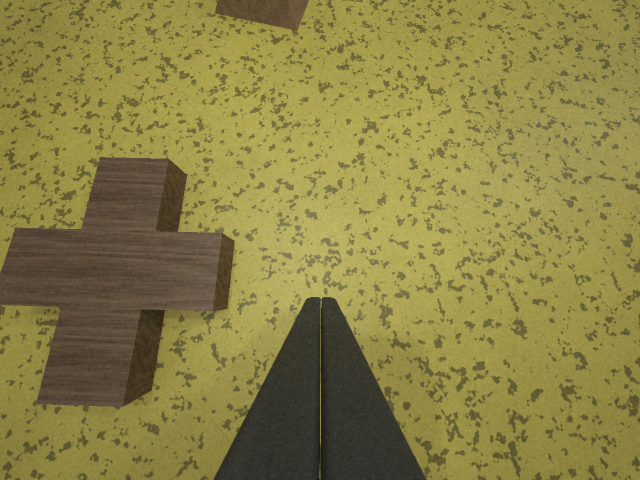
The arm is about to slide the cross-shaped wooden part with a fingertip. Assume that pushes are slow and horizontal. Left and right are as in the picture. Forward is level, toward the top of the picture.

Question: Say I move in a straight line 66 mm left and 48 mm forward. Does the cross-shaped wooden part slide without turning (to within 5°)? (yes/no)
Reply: no
